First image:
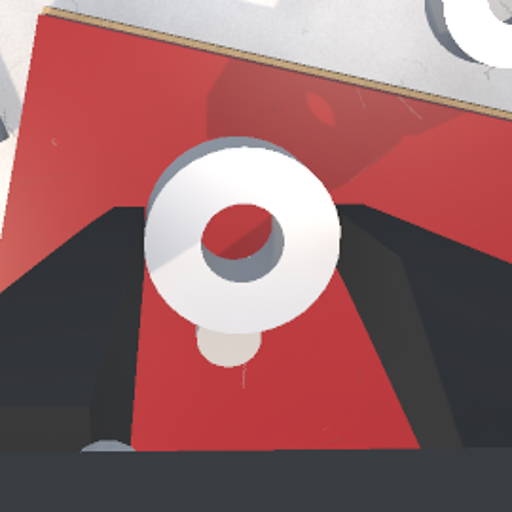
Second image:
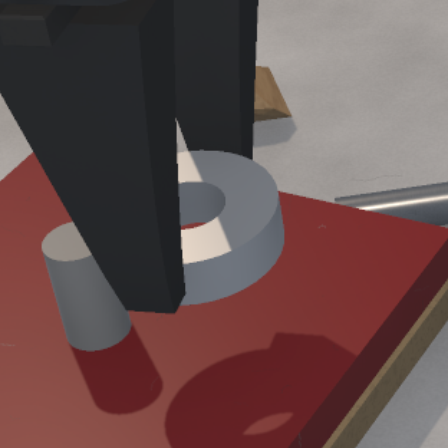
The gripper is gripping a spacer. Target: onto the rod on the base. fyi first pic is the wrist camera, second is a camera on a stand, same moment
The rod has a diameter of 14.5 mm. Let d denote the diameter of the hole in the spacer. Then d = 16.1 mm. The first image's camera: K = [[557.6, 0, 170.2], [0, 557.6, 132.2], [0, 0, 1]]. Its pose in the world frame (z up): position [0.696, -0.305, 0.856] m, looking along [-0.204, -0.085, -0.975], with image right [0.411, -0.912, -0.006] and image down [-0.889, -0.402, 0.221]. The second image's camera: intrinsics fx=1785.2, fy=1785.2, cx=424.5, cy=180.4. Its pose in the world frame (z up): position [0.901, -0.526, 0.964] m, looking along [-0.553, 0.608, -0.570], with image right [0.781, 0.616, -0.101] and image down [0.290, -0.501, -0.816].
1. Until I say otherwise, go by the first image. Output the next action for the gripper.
Tilt the spacer's tail end 2 degrees left, pivoting on its leading end. Move the spacer 6.3 mm left and 27.2 mm away from the camera. Then slide it straight on.
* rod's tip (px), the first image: [228, 338]
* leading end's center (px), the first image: [234, 223]
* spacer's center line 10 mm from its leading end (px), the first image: [241, 241]
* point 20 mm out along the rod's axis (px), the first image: [239, 399]
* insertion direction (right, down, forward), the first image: [0.01, -0.22, 0.98]
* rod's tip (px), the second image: [75, 240]
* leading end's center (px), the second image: [194, 246]
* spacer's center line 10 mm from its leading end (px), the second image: [187, 209]
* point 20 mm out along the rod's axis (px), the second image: [54, 163]
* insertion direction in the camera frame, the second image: [0.10, 0.82, 0.57]
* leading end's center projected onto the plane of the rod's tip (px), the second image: [195, 250]
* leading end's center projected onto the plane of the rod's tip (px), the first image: [234, 221]
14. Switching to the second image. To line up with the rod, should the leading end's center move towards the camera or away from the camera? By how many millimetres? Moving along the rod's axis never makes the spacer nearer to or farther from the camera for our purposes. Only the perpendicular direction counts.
away, 14.2 mm
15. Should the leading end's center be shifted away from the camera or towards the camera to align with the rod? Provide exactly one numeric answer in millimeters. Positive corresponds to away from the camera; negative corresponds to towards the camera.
14.2
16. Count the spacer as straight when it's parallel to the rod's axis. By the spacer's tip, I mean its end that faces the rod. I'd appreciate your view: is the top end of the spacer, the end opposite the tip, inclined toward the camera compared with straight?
Yes
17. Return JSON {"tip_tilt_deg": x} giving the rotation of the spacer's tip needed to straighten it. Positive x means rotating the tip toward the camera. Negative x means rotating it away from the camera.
{"tip_tilt_deg": 3}
